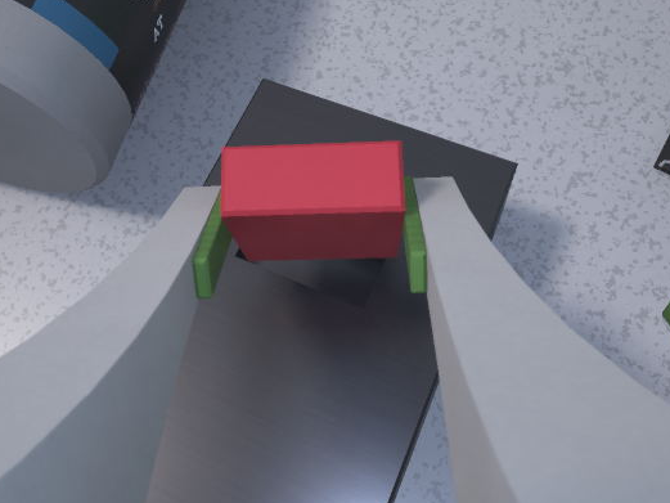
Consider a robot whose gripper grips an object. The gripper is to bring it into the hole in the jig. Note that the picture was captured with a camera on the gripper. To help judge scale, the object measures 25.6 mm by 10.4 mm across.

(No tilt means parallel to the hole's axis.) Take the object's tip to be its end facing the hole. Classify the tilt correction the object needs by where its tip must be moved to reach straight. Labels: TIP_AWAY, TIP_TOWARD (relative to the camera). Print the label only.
TIP_TOWARD

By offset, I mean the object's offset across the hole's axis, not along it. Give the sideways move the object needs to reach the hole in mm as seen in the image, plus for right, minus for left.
-2.9 mm

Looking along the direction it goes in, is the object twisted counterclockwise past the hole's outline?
Yes.

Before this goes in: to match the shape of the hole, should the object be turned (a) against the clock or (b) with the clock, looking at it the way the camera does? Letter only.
b

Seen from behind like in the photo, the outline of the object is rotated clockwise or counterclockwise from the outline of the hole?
counterclockwise
